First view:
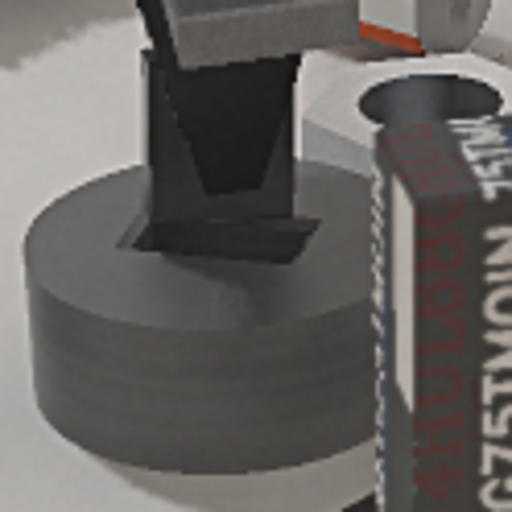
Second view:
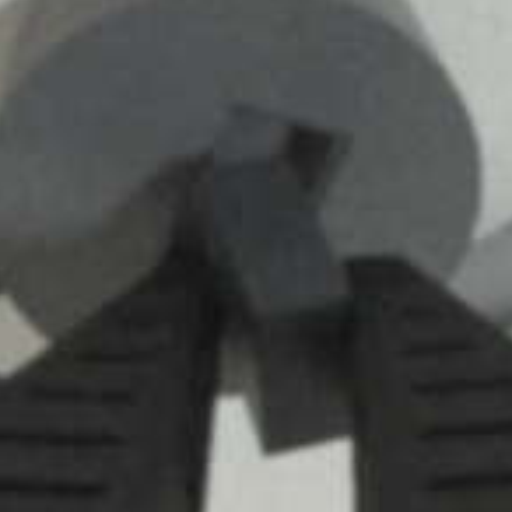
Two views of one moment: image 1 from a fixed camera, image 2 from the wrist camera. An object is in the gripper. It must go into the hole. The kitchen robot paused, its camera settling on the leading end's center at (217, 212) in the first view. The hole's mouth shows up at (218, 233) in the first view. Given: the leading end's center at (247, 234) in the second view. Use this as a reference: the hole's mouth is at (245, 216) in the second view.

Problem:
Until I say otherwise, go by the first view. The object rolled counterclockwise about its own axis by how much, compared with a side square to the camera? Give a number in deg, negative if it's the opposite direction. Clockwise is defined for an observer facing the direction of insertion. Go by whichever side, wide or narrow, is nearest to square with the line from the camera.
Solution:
8

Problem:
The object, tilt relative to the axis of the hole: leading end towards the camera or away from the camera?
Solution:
towards

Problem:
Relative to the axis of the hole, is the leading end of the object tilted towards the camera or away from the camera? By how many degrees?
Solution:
towards, 9°

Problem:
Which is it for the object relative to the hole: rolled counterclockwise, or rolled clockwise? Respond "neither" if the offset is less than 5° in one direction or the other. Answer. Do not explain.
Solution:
counterclockwise

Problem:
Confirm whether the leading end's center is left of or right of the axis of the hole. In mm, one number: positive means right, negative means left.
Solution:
0.0

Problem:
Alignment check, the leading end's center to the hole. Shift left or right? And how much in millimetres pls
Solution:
0.0 mm
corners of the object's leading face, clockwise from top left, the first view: (143, 206), (284, 200), (293, 218), (150, 225)
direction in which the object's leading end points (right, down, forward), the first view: [0.01, 0.87, 0.49]
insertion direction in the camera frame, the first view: [0.05, 0.79, 0.61]
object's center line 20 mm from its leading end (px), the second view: (304, 381)
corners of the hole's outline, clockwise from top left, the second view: (230, 112), (339, 142), (259, 306), (158, 283)
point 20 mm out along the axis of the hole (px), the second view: (266, 353)
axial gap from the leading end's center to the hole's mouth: 2.9 mm
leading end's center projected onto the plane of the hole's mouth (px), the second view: (245, 216)
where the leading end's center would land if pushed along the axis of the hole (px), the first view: (218, 233)

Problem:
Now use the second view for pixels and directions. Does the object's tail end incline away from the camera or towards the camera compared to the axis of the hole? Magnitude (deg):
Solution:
away, 4°

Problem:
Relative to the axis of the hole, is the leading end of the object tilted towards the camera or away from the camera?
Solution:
towards

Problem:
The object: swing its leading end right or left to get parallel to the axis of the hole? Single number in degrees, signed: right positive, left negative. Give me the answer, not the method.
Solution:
8

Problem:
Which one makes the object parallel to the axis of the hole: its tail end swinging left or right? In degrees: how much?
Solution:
left, 8°
